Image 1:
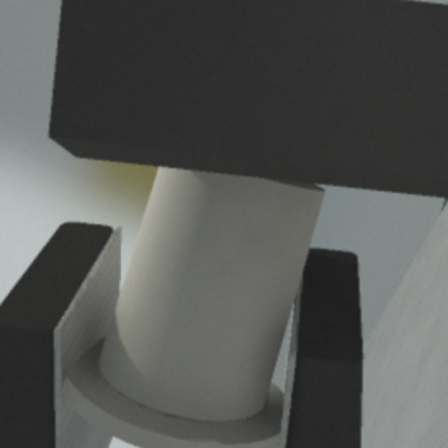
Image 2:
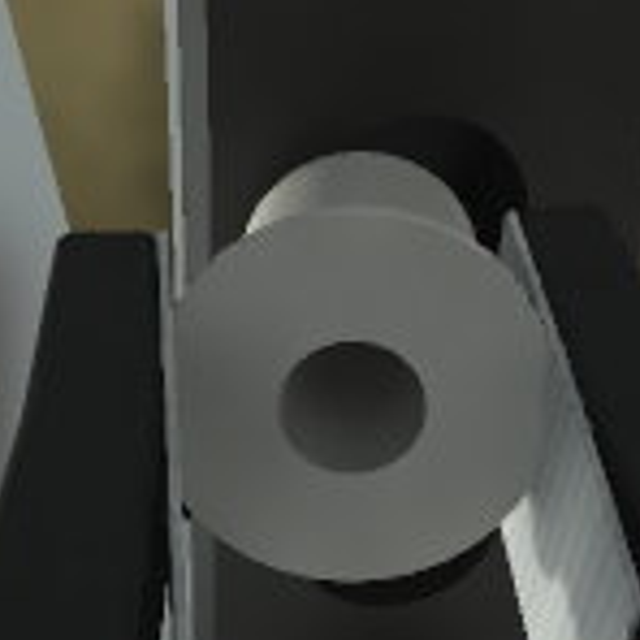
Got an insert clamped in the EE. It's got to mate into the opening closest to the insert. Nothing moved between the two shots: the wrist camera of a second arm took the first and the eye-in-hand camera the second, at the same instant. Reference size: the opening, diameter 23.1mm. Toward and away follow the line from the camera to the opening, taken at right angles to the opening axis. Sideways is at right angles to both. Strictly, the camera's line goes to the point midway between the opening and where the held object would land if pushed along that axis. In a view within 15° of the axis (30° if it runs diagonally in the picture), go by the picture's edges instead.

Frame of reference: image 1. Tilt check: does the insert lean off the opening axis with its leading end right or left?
Right
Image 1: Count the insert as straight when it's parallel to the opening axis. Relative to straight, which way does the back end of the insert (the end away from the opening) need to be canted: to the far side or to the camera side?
Far side
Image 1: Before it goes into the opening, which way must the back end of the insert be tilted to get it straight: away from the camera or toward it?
The back end must be tilted 7° away from the camera.
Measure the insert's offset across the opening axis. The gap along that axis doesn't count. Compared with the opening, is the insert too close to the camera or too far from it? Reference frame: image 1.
Too far
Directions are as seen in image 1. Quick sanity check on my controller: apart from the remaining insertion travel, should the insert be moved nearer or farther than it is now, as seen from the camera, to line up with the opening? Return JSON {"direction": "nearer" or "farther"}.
{"direction": "nearer"}
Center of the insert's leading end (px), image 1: (246, 167)
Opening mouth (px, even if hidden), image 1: (295, 142)
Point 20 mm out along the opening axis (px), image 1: (279, 286)
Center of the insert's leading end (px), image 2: (359, 266)
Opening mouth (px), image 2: (416, 222)
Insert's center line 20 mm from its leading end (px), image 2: (355, 347)
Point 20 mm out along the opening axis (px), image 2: (460, 320)
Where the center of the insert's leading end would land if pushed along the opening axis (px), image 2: (352, 245)
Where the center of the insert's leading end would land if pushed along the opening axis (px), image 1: (250, 134)
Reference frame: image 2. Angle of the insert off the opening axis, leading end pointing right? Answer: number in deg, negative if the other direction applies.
+6
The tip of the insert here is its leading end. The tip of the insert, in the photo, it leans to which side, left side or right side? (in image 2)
right
